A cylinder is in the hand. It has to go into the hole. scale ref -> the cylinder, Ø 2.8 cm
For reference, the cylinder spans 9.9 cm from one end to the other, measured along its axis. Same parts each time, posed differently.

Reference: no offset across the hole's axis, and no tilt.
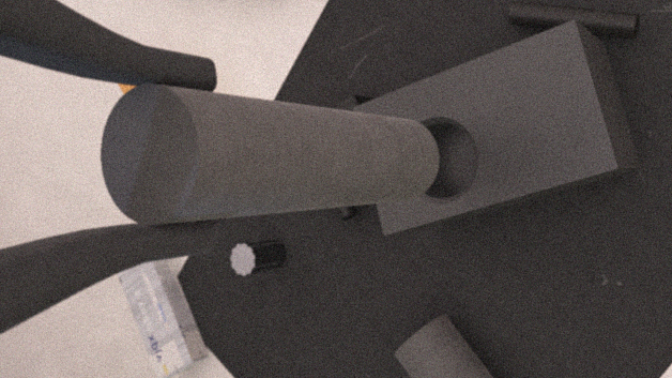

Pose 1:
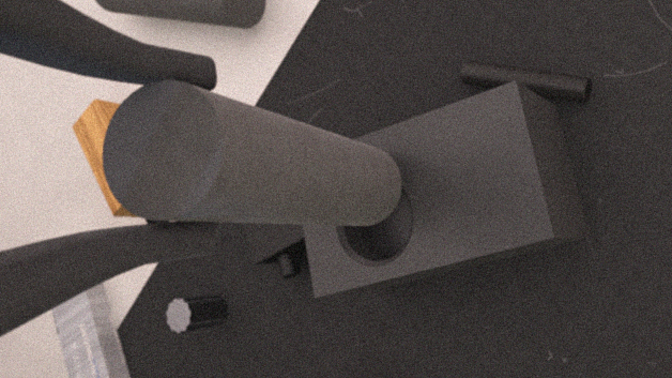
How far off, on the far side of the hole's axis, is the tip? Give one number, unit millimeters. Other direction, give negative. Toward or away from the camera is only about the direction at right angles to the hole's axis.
-0.5

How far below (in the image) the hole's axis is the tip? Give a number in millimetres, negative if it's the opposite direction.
-12.0

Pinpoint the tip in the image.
(364, 185)

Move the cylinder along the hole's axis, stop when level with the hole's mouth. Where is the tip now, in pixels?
(377, 187)

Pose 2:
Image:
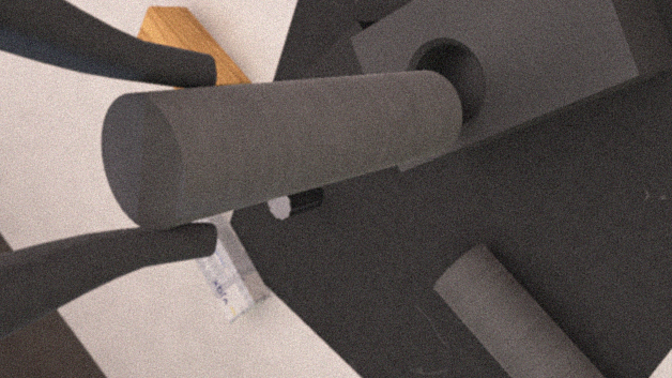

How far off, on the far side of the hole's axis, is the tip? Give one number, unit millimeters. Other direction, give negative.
+0.7

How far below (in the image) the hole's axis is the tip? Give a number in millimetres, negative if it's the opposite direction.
+7.6

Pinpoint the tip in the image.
(426, 113)

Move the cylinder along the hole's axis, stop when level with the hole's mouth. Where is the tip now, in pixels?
(446, 108)

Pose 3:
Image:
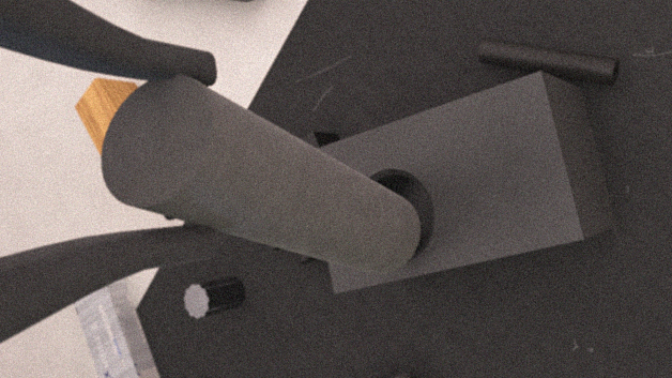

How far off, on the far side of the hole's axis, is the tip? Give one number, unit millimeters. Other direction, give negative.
+1.6

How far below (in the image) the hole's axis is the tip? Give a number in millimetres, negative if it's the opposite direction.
+5.2

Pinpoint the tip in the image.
(382, 233)

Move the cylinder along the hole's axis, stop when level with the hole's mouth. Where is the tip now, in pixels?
(390, 232)
